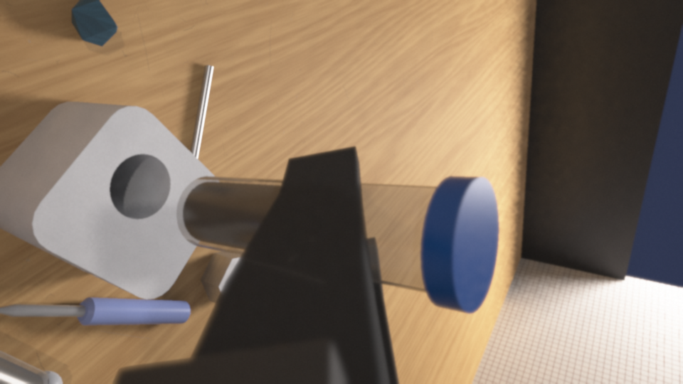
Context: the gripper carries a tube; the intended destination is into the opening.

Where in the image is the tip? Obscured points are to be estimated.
[206, 211]
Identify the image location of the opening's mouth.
[142, 186]
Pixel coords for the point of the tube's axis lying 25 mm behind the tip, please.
[252, 217]
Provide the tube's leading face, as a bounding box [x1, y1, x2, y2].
[178, 179, 231, 243]
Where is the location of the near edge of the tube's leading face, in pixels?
[179, 205]
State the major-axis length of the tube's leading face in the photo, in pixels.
64
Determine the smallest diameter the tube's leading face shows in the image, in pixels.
53
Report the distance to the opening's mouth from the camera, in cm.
19.5 cm
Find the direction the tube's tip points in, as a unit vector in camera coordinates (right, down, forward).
[-0.80, -0.05, 0.59]
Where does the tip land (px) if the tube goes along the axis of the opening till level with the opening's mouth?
[148, 196]
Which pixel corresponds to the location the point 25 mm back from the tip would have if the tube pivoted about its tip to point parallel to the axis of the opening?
[255, 224]
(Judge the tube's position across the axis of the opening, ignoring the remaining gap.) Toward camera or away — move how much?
4.0 mm toward the camera.
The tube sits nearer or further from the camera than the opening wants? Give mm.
Further, 4.0 mm.
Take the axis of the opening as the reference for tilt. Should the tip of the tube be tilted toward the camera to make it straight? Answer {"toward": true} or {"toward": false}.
{"toward": true}
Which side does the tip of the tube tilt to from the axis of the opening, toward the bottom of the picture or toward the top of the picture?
Down
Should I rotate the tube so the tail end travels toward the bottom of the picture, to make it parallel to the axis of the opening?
Yes
